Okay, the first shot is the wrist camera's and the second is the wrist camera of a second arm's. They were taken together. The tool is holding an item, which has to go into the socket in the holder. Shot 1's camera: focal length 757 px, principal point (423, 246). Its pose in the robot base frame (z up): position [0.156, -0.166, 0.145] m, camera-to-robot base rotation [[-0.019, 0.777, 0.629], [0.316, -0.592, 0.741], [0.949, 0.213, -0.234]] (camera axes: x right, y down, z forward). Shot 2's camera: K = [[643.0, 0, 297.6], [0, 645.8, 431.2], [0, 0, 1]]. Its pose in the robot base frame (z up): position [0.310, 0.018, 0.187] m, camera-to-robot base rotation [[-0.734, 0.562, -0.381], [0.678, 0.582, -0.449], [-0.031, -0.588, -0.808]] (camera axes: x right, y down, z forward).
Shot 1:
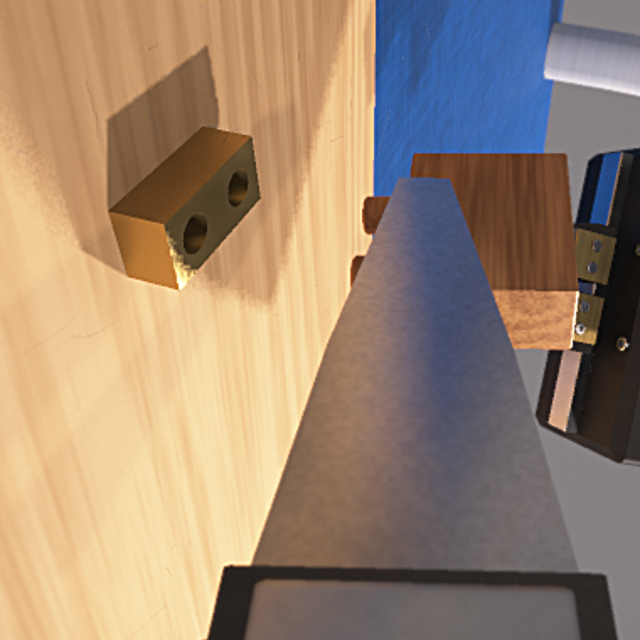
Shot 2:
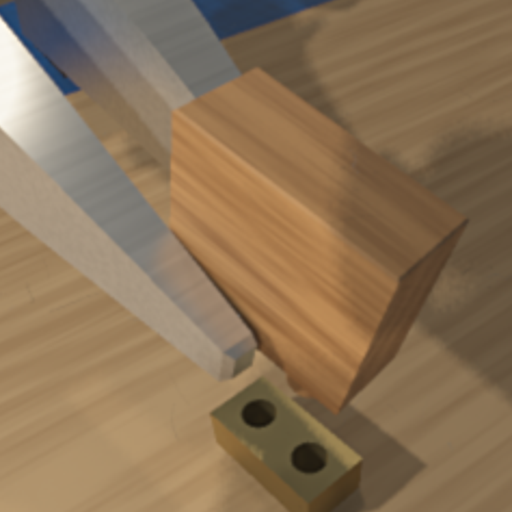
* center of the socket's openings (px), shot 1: (217, 209)
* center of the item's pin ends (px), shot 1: (359, 244)
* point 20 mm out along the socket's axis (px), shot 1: (301, 228)
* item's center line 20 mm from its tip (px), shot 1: (453, 245)
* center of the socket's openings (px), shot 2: (283, 434)
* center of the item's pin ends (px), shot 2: (273, 351)
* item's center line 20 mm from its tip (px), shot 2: (291, 282)
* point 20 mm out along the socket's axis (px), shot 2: (279, 380)
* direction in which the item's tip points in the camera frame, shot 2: [-0.18, 0.48, 0.86]
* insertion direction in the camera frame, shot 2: [0.03, 0.59, 0.81]
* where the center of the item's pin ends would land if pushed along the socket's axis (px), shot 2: (281, 446)
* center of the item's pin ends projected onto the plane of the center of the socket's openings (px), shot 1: (224, 213)
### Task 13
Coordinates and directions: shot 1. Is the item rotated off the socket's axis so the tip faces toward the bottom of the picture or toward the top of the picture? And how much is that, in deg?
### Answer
12 degrees down
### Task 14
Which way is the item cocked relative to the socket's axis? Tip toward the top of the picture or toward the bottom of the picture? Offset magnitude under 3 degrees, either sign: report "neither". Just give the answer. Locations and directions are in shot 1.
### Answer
down
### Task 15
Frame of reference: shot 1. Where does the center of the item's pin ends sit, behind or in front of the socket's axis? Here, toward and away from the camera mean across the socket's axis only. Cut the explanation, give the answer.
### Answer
behind
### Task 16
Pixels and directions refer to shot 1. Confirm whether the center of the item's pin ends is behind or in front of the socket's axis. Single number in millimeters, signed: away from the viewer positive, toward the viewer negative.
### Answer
+3.3
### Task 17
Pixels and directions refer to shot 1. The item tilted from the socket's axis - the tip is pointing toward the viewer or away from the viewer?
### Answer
toward
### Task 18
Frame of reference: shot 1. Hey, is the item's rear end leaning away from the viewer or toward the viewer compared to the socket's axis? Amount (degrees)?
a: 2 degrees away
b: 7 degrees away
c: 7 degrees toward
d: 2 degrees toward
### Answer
b
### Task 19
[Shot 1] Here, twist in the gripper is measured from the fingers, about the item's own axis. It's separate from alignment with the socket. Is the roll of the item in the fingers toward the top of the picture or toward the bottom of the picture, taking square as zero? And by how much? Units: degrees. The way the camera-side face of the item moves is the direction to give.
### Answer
7 degrees down
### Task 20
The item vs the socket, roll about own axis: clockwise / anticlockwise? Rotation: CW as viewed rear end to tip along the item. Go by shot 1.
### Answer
anticlockwise
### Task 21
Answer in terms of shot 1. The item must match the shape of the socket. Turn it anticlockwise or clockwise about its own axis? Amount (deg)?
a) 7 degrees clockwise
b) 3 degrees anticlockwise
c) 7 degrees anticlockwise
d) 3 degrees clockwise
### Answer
a
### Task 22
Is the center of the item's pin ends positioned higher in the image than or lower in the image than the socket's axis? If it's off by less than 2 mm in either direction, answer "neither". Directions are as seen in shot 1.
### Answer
neither
